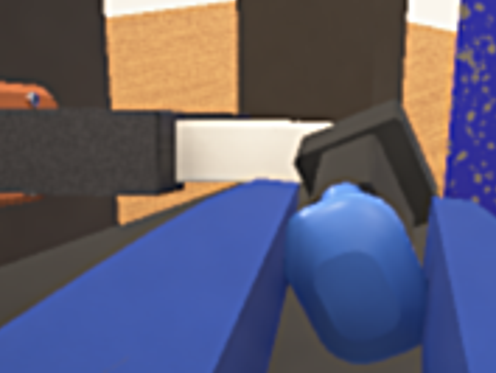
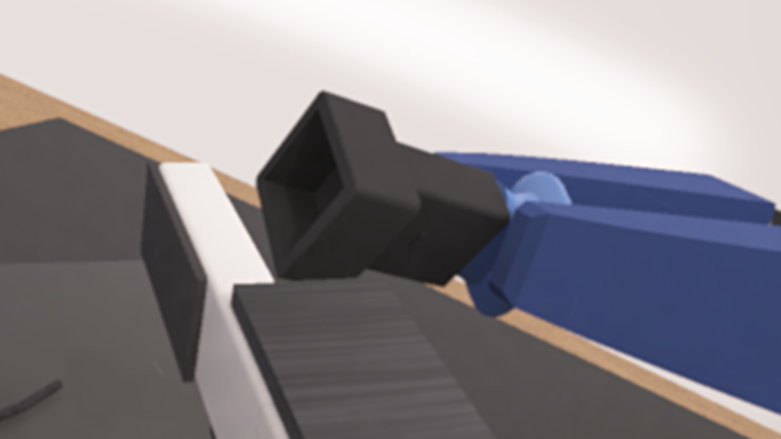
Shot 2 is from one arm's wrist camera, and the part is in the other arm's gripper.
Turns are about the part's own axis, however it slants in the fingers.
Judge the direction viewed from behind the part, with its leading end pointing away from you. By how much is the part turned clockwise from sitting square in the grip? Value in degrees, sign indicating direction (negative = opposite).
-29.5
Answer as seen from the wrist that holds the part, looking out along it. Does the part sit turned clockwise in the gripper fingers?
no
